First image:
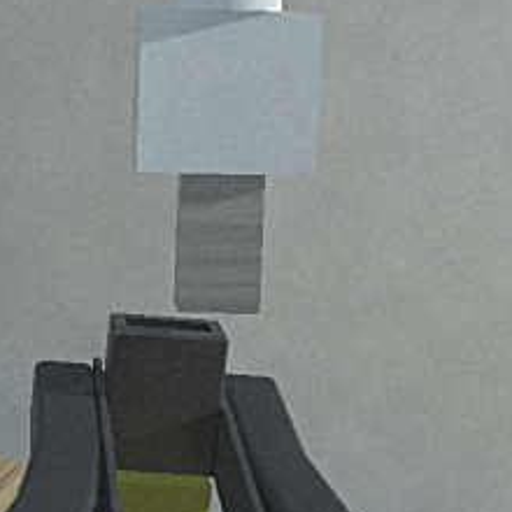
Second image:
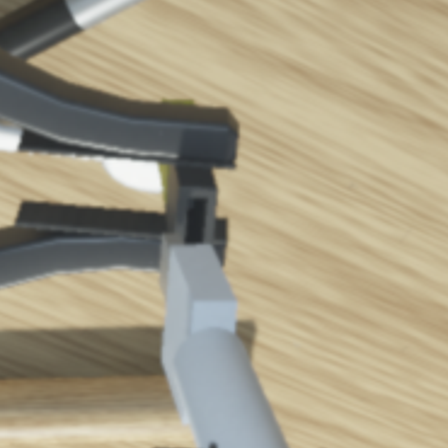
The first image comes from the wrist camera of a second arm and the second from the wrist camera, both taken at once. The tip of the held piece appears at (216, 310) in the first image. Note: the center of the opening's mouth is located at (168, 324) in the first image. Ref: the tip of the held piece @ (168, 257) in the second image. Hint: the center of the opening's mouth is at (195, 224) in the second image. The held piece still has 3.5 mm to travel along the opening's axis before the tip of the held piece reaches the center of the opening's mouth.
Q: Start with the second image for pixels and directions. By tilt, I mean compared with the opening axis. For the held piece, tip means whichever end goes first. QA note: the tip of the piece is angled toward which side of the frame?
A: Left
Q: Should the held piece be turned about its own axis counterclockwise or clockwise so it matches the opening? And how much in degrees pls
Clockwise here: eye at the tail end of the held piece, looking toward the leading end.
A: 0°
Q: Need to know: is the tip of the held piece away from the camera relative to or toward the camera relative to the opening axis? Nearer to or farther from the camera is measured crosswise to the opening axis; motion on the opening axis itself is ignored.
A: away
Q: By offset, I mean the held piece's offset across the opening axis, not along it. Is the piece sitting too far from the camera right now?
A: Yes
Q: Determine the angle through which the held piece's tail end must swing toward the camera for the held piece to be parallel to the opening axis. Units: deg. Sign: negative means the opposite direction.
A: -2
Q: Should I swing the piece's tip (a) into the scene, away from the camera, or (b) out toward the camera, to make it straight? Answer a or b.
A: b
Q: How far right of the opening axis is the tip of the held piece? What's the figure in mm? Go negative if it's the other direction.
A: -5.3
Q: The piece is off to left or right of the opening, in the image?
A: Left
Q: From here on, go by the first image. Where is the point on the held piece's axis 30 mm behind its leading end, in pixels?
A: (226, 37)
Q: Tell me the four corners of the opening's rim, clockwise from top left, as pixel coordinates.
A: (124, 316), (208, 323), (212, 332), (127, 326)
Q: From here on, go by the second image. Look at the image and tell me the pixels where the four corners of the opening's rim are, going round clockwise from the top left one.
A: (188, 197), (208, 197), (202, 250), (183, 250)
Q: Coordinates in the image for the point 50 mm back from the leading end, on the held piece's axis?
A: (238, 436)
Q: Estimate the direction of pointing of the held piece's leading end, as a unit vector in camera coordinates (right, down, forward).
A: [-0.14, -0.38, 0.91]
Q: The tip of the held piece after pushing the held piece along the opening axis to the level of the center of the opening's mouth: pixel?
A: (166, 247)
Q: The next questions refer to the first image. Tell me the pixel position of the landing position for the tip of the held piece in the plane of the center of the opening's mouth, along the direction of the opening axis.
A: (212, 340)
